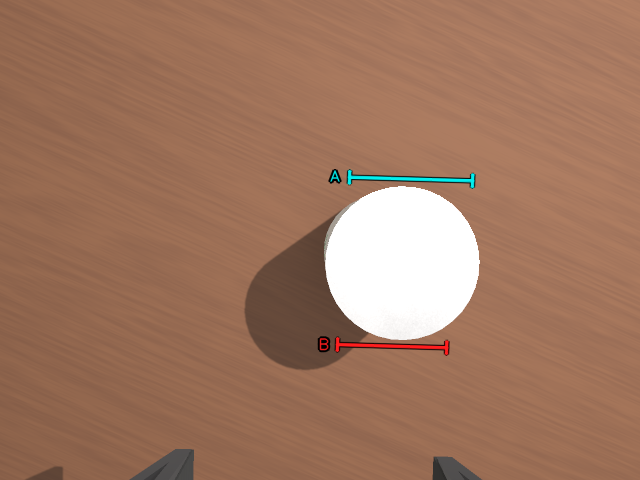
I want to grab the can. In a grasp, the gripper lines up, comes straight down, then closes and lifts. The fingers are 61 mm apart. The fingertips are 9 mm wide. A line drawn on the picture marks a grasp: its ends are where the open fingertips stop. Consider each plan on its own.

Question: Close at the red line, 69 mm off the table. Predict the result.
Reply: The fingers miss it, and close on air.

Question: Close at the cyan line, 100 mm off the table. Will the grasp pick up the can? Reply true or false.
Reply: false
